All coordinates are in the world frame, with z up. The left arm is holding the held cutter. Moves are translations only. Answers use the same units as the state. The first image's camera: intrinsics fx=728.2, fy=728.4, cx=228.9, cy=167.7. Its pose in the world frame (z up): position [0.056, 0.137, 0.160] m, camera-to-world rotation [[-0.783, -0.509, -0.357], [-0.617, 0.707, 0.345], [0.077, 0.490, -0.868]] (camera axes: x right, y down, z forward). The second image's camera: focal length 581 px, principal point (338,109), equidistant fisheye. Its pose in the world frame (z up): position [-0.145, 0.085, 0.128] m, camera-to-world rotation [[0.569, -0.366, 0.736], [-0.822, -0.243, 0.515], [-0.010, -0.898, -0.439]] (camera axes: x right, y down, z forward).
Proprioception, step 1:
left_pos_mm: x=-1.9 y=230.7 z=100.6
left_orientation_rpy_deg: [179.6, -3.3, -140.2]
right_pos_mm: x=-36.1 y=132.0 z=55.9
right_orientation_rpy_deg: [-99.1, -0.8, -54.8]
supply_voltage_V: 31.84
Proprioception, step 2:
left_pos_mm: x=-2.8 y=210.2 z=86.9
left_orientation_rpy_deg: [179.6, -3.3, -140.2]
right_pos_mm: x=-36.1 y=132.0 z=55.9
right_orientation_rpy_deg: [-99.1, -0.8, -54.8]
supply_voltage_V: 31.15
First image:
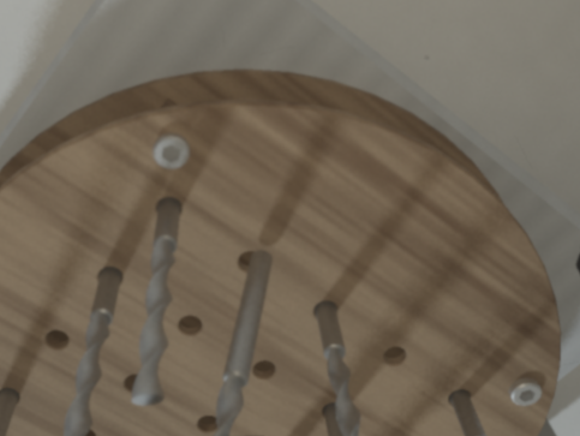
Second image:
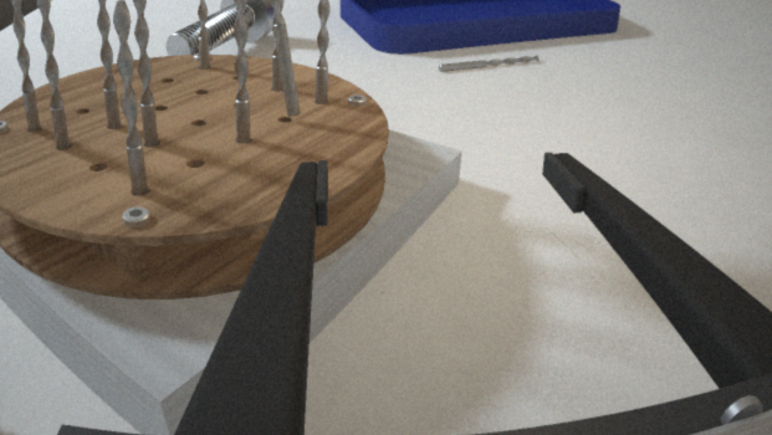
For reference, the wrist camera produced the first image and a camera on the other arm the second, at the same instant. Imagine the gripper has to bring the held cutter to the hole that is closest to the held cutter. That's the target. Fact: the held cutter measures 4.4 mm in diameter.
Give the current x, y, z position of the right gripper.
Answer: x=-36.1 y=132.0 z=55.9
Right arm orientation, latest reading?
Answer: [-99.1, -0.8, -54.8]
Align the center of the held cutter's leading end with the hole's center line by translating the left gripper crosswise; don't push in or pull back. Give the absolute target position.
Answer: x=-2.9 y=213.9 z=86.9
